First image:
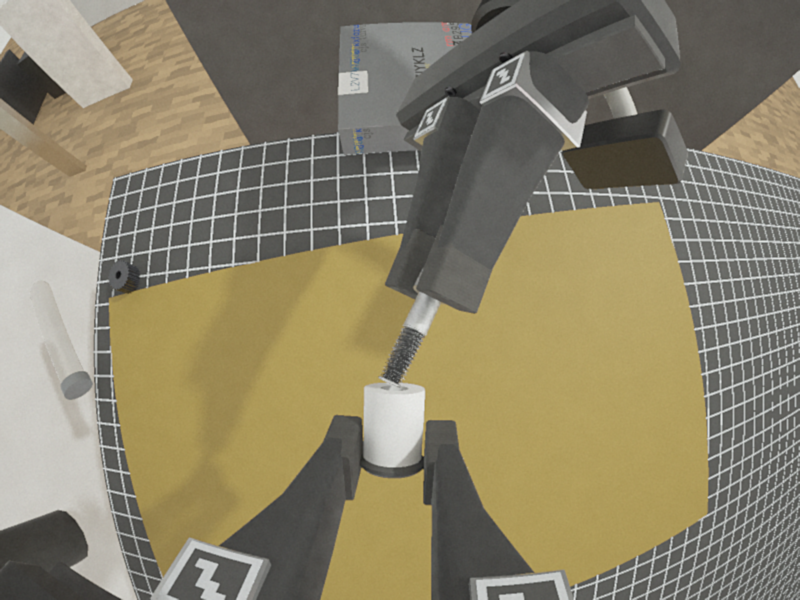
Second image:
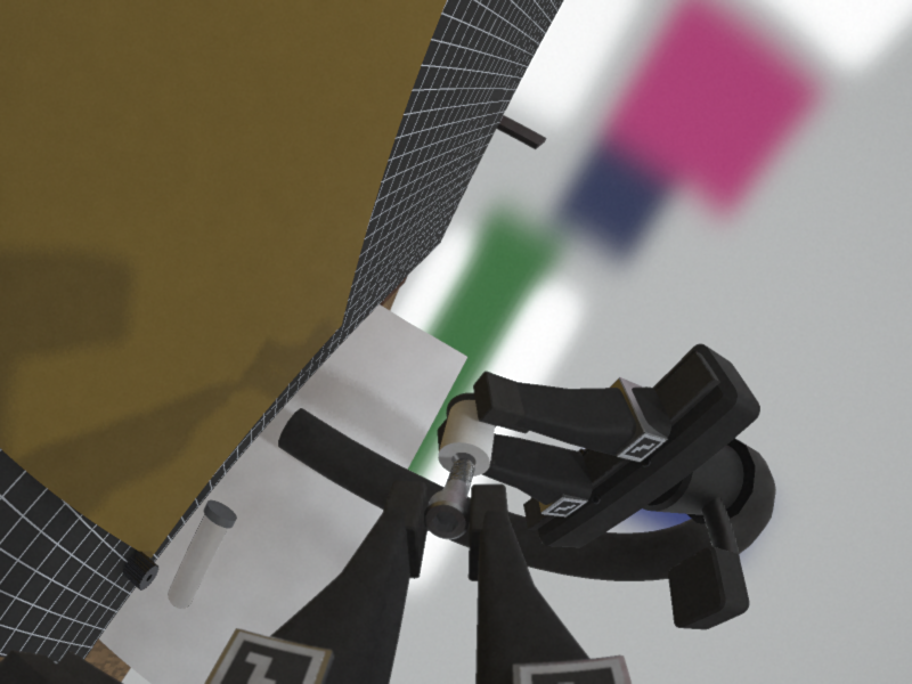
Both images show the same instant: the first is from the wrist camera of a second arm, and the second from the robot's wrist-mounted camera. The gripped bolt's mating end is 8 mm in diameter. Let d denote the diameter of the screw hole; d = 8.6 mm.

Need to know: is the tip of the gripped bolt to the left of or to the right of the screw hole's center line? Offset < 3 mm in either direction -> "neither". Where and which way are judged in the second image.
neither

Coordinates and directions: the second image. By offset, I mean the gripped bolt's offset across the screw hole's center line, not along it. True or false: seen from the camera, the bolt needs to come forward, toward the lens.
True

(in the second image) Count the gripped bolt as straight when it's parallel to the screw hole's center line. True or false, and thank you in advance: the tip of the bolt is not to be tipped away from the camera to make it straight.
True
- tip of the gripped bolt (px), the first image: (389, 383)
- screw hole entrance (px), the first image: (394, 388)
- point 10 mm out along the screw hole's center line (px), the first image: (395, 356)
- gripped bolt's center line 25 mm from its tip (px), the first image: (423, 310)
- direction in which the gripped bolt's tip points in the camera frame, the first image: [-0.43, 0.87, -0.23]
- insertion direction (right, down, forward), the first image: [-0.03, 1.00, -0.04]
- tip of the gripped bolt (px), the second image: (463, 468)
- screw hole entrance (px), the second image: (463, 460)
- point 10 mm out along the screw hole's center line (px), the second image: (459, 482)
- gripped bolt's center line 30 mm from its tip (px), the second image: (450, 508)
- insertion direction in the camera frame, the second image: [0.16, -0.53, 0.83]
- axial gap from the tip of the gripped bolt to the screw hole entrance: 1.8 mm
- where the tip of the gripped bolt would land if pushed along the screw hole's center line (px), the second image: (464, 464)
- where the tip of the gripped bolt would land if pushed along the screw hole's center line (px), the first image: (388, 388)

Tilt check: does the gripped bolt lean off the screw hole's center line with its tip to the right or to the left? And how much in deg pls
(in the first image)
left, 24°
